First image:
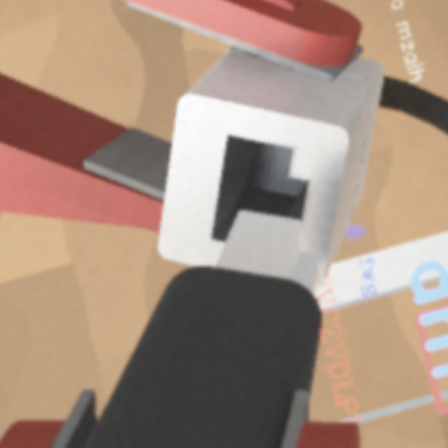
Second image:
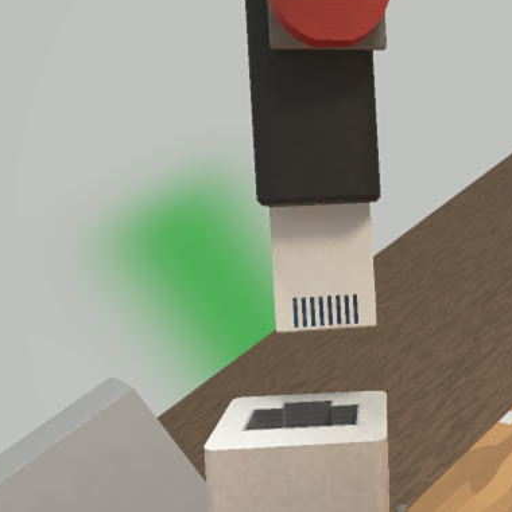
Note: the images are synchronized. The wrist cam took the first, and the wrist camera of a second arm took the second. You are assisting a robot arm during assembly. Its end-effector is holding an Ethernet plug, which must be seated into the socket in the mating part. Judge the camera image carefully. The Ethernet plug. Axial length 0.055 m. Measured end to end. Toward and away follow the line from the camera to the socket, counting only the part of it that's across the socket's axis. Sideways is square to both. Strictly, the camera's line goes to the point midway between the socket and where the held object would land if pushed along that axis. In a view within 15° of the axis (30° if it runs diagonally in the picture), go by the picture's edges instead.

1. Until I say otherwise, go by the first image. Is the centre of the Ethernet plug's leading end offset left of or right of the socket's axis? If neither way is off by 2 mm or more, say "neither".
right

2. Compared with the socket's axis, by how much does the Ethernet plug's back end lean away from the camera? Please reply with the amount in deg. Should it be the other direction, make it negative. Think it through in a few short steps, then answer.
Leading end at (264, 268)
20 mm back along its center line: (227, 371)
If it were straight, that would be at (206, 373)
The difference has a component of 11.8 px toward the camera
At about 10.39 px/mm, that's 11.8 / 10.39 = 1.1 mm
Its back end leans asin(1.1 / 20) = 3° that way, so its leading end points away from the camera
Answer: -3

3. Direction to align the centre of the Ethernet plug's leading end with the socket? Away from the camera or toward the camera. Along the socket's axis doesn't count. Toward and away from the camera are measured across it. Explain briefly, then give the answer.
The first image: leading end at (264, 268), socket at (251, 194)
The second image: leading end at (328, 326), socket at (303, 417)
Let g be the gap along the axis, d the offset away from the first image's camera, and s the offset to the right in the first image
s ≈ 5.1 mm
In the first image it looks 5.4 mm out along the axis: 0.46 g + 0.89 d - 0.03 s = 5.4
In the second image it looks 10.6 mm out along the axis: 0.95 g - 0.14 d + 0.28 s = 10.6
Solving: g = 9.8 mm, d = 1.2 mm
Answer: toward

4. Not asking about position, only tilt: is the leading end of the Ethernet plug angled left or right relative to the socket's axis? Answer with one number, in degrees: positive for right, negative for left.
-4
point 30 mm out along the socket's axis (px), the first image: (160, 333)
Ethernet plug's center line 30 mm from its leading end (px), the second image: (314, 80)
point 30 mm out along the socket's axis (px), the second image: (294, 161)
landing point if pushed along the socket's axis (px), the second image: (331, 404)
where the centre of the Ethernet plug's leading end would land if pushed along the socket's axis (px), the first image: (287, 227)

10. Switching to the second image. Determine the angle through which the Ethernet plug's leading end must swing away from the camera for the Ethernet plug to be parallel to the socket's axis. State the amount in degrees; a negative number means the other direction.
5
